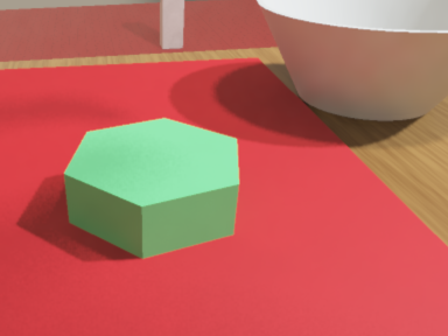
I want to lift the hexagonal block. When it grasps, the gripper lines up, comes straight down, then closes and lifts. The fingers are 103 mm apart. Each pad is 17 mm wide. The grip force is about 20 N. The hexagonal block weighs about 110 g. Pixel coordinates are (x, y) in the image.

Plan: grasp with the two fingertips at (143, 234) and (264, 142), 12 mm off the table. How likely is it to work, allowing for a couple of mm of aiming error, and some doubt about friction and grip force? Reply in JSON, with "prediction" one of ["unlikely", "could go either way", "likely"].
{"prediction": "could go either way"}
